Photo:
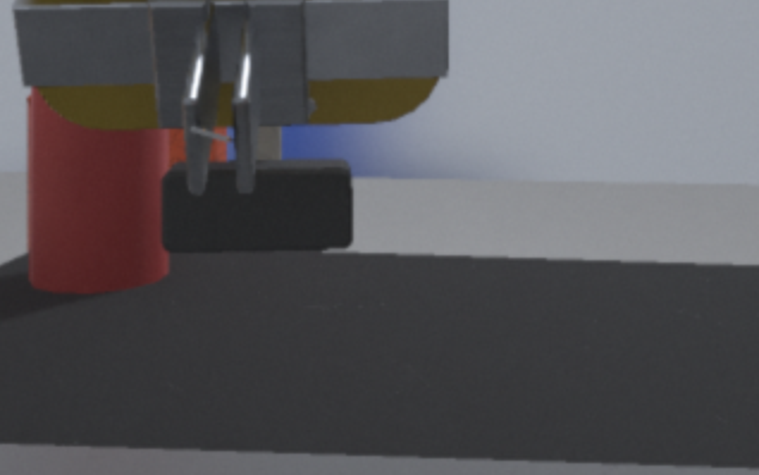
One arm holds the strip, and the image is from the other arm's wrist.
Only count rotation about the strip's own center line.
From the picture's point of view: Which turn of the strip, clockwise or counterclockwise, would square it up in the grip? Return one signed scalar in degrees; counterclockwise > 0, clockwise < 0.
18
